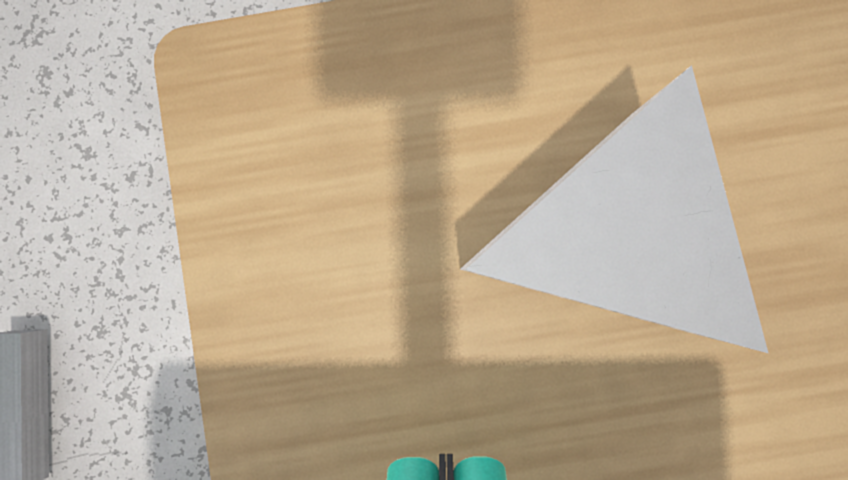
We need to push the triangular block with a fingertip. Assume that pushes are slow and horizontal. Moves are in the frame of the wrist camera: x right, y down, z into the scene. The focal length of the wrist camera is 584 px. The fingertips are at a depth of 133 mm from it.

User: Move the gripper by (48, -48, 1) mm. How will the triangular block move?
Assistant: It slides, and turns counterclockwise by about 20° (seen from above).

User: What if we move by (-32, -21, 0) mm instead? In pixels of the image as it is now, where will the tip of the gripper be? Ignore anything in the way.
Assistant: (305, 376)
